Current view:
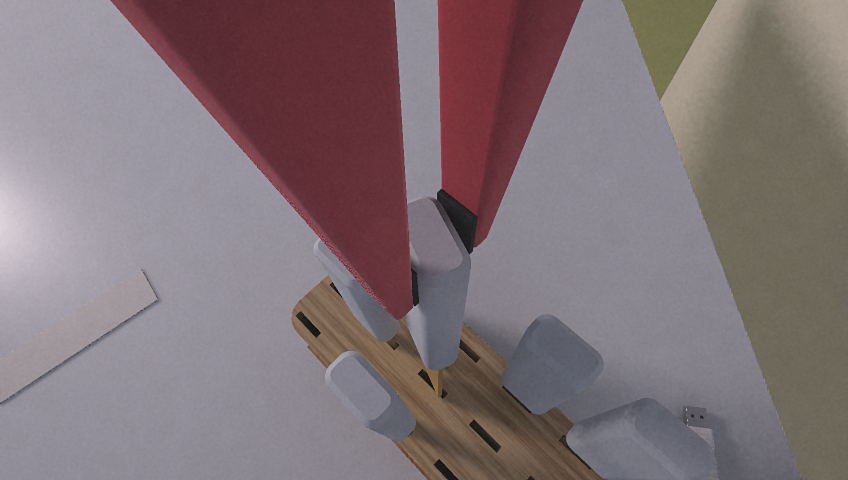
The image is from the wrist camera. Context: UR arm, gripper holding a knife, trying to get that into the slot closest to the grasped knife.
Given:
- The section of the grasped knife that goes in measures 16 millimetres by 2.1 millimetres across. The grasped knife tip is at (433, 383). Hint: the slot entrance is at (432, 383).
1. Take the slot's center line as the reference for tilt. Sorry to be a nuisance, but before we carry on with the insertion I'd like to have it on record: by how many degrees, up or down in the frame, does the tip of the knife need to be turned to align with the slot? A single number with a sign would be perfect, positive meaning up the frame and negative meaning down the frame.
+3°
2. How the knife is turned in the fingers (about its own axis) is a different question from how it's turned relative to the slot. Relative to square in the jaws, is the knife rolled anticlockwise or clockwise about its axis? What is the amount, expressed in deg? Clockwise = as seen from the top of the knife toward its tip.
clockwise, 22 deg
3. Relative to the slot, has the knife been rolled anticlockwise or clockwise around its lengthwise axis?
clockwise
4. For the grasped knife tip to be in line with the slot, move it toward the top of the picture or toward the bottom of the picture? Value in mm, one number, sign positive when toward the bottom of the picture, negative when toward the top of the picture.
-0.1
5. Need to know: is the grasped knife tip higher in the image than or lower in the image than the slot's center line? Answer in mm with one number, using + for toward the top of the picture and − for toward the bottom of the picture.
-0.1
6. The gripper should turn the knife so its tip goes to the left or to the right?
So the tip goes to the right.
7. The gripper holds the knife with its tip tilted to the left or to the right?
The tip is tilted to the left.
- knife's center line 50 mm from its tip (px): (432, 356)
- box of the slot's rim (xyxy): [417, 368, 448, 399]
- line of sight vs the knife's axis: 12 deg
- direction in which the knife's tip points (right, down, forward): [0.03, 0.48, 0.88]
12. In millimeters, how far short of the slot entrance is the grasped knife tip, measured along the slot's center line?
Unclear from nearly end-on: probably 0 to 11 mm. A look from the side would settle it.
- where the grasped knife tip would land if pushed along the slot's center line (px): (433, 383)
